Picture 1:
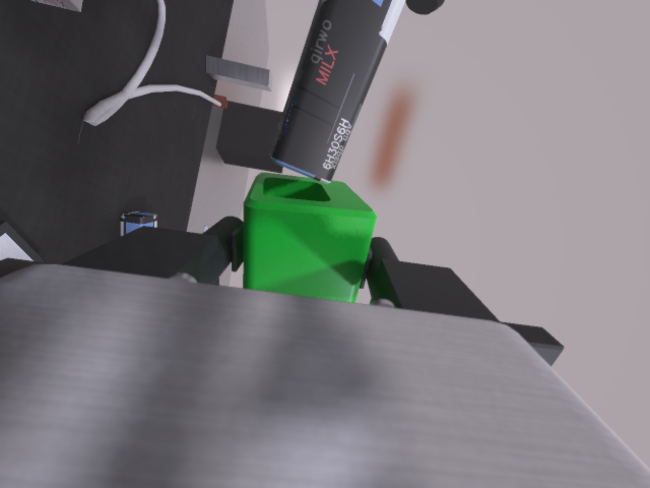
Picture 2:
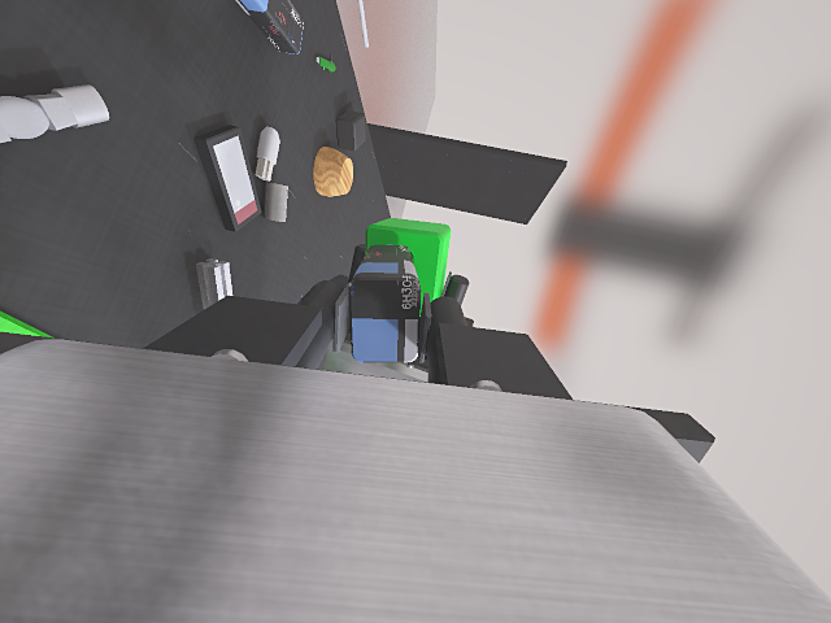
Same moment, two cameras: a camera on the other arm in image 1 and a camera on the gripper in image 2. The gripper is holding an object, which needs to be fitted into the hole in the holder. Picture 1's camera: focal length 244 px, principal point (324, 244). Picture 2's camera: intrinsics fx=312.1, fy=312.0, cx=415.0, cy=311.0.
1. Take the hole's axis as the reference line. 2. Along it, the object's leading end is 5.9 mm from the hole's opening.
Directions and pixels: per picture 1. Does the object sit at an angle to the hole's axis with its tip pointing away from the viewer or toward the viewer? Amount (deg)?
5° toward
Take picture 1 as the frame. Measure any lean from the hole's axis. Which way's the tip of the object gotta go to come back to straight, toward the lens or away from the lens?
Away
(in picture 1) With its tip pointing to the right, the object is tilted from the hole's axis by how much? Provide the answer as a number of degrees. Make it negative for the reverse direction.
-15
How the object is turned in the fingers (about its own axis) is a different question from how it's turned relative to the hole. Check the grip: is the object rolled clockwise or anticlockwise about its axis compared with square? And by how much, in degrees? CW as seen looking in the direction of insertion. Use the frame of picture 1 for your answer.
6° anticlockwise
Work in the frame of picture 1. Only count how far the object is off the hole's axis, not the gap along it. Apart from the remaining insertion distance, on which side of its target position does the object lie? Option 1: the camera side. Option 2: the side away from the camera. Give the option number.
2
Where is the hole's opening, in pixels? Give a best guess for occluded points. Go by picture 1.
(295, 187)
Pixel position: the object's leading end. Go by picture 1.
(297, 169)
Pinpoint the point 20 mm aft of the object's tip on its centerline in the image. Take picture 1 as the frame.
(318, 111)
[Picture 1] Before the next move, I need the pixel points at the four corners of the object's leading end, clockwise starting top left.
(270, 156), (314, 174), (329, 185), (273, 162)
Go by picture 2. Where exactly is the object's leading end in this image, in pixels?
(389, 271)
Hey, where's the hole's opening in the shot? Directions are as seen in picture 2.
(391, 275)
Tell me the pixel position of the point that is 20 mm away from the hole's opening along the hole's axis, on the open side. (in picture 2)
(379, 286)
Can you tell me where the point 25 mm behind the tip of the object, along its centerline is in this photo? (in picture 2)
(388, 284)
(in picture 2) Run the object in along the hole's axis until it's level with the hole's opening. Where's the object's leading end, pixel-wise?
(392, 268)
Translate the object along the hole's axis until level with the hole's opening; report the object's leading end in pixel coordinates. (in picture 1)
(295, 185)
